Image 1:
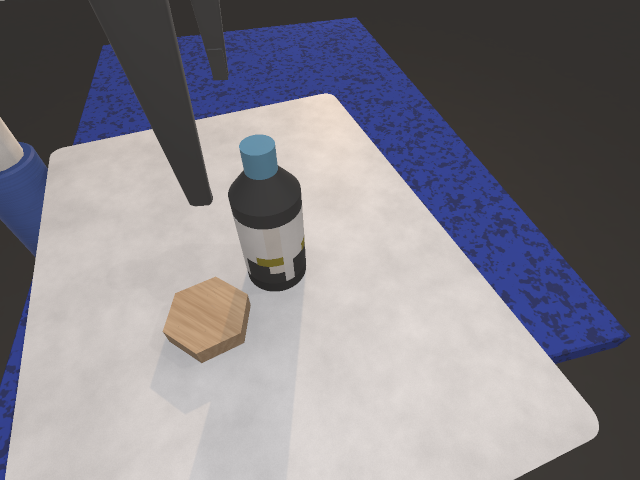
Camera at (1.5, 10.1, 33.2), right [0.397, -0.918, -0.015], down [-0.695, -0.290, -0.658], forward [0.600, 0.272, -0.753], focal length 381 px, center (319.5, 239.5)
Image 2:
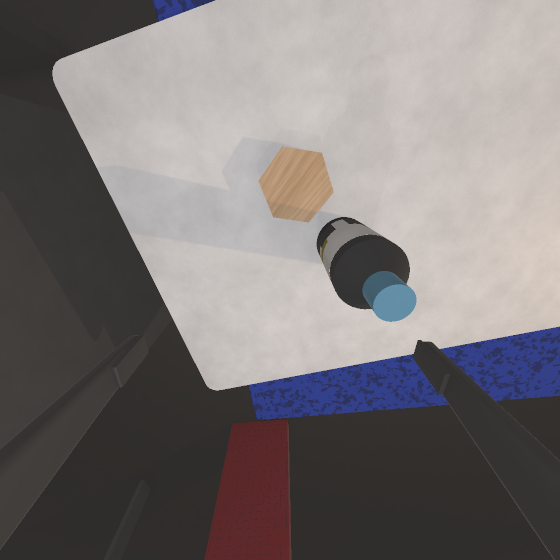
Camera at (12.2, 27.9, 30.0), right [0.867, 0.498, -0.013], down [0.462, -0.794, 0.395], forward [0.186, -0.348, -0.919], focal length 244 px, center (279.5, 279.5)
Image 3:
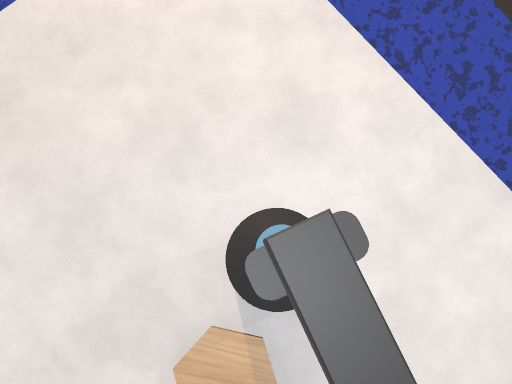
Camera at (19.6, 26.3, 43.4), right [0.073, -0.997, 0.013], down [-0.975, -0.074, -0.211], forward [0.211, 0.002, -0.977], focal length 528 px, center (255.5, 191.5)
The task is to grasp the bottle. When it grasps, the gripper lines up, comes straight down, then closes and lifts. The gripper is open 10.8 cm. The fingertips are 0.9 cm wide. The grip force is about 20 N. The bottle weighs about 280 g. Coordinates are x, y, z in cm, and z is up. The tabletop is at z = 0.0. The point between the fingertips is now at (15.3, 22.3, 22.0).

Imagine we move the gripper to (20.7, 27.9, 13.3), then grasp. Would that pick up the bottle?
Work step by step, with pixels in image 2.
Open fingertips: (311, 238) and (467, 241)
Their height above the table: 13.3 cm
Way in: clear.
Between the pads: nothing. They close 1.8 cm to the side of it.
Answer: No.

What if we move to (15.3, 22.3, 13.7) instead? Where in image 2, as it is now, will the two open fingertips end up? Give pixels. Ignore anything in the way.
(206, 269) and (356, 272)
